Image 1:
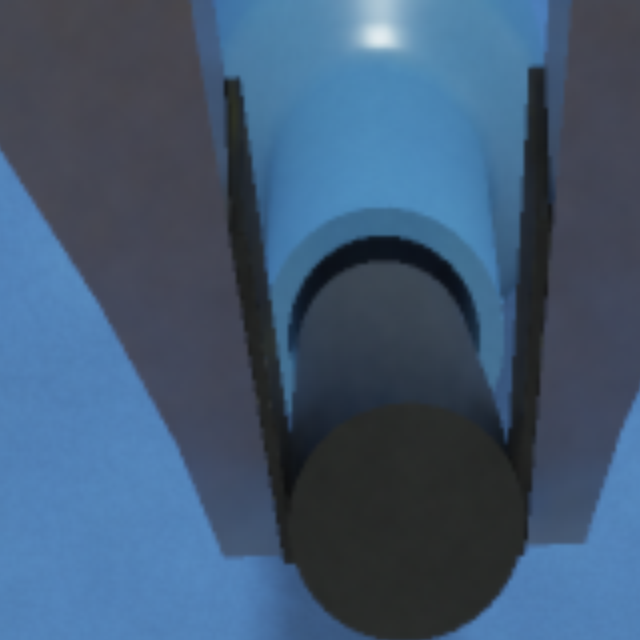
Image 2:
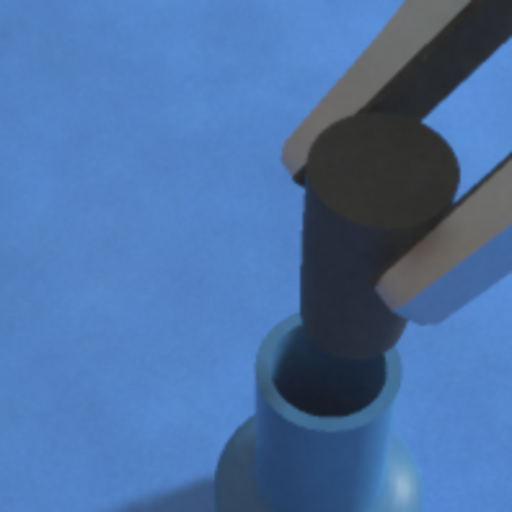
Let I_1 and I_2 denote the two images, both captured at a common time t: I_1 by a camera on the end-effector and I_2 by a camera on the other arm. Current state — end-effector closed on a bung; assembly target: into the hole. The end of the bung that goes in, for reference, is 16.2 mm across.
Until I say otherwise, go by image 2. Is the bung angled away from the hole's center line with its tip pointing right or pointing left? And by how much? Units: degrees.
3° left

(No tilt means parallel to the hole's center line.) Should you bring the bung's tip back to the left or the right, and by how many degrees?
The right, 3°

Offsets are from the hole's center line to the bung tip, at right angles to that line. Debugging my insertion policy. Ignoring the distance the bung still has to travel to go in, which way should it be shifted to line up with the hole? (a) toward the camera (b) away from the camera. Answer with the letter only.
a

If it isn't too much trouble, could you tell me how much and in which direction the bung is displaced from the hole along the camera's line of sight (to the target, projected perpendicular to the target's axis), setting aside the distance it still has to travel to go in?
1.9 mm away from the camera

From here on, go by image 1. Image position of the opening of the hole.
[384, 341]

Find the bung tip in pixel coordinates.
[383, 357]

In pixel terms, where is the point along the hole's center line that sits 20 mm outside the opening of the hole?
[388, 452]

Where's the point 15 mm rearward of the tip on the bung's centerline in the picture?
[394, 438]

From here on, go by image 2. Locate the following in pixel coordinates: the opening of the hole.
[328, 367]

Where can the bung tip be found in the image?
[352, 314]

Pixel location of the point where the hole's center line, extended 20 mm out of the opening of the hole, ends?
[335, 283]

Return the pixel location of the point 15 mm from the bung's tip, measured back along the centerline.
[366, 247]

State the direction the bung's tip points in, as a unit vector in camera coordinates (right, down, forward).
[0.02, 0.55, 0.83]

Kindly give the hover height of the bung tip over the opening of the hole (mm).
10.7

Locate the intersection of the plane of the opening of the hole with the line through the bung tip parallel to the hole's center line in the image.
[348, 357]

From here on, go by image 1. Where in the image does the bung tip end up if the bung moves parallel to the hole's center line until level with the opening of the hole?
[381, 300]
